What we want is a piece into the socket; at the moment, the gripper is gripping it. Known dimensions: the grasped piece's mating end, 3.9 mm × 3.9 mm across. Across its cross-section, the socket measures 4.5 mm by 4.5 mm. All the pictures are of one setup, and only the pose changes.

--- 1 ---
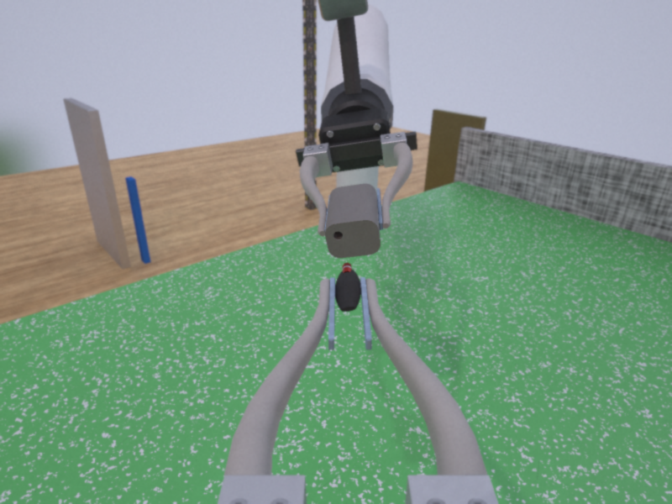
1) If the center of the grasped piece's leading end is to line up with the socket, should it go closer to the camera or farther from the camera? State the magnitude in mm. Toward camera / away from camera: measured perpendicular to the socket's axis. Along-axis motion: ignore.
1.1 mm farther
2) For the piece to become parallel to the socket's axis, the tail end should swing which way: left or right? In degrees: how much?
2.1° left
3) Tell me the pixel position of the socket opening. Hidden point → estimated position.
(338, 235)

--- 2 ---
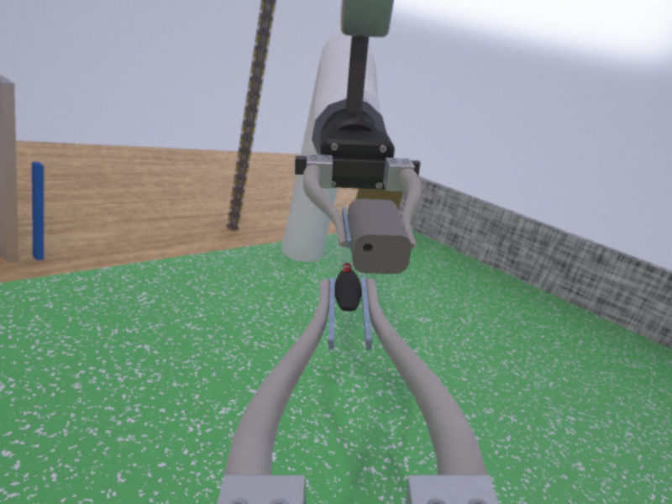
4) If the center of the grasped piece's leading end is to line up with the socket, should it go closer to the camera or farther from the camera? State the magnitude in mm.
2.1 mm closer
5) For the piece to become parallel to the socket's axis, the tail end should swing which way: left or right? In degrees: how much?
2.3° right
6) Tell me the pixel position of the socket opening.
(367, 248)
